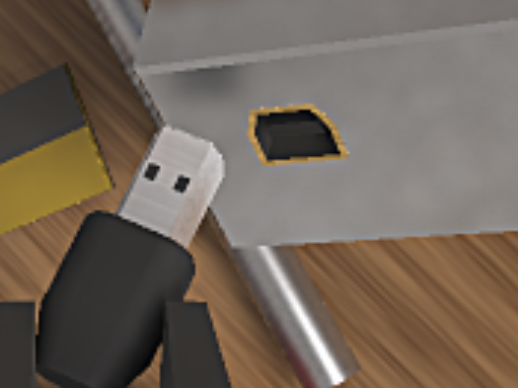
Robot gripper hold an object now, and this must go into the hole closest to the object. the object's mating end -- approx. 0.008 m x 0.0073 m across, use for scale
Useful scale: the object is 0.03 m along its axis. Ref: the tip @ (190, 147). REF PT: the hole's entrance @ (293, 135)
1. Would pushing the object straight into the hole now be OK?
No. Tilt the object's rear end 13° right and 15° closer to the camera, pivoting on its tip. Twist it 23° counterclockwise, as seen from its rear end. Move the object 10.8 mm right and 1.3 mm farther from the camera. Then guide it straight in.
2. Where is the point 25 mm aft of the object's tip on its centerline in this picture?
(89, 347)
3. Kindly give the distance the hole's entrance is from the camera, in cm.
15.9 cm
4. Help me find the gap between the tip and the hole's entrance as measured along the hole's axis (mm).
5.5 mm
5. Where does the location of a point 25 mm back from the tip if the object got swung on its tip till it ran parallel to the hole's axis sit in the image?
(144, 340)
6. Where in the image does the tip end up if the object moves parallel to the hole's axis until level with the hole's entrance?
(199, 108)
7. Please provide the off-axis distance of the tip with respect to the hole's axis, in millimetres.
10.9 mm
